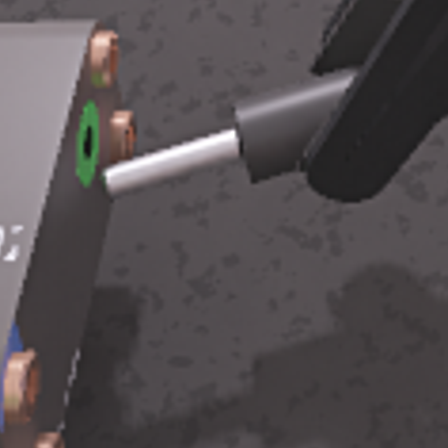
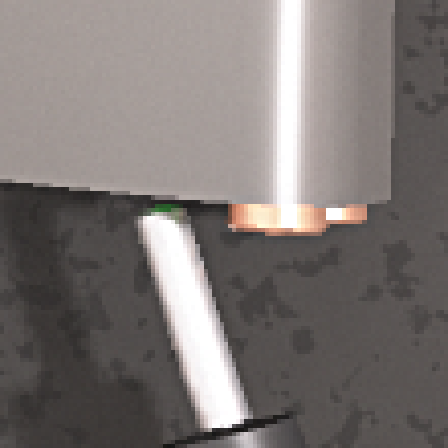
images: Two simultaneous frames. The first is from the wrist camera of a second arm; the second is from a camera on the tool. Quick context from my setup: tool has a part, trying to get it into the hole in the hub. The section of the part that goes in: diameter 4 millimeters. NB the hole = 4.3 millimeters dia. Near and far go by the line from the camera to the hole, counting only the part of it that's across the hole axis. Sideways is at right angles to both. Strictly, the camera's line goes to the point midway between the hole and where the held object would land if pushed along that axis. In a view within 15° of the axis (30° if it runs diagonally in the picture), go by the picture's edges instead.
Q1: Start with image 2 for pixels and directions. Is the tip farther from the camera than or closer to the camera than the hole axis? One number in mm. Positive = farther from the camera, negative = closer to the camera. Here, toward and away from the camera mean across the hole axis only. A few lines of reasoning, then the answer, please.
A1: Image 2: tip at [158, 207], hole at [167, 191]
Image 1: tip at [103, 185], hole at [88, 143]
Let g be the gap along the axis, d the offset away from image 2's camera, and s the offset to the right in image 2
s ≈ -0.6 mm
In image 2 it looks 1.3 mm out along the axis: 1.0 g - 0.04 d = 1.3
In image 1 it looks 5.2 mm across the axis (down is positive): 0.82 d - 0.57 s = 5.2
Solving: g = 1.5 mm, d = 5.9 mm
=> 5.9

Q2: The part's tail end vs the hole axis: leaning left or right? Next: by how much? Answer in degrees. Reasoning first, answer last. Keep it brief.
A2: Tip at [158, 207]
10 mm back along its center line: [196, 331]
If it were straight, that would be at [155, 334]
The difference has a component of 40.6 px right
At about 13.54 px/mm, that's 40.6 / 13.54 = 3.0 mm
Its tail end leans asin(3.0 / 10) = 17° that way, so its tip points left
=> 17° right

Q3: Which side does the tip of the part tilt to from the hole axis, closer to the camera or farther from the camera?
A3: farther
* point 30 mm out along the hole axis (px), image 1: [323, 137]
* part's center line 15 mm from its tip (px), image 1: [219, 150]
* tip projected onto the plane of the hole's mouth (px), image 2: [158, 187]
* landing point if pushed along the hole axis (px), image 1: [91, 186]

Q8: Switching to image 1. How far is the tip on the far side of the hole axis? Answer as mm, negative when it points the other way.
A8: 2.9

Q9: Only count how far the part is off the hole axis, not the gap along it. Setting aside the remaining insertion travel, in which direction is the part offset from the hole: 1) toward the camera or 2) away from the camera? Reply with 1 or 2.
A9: 2

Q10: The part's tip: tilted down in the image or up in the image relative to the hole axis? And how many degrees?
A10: 15° down

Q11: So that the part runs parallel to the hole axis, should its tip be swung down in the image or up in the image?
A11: up
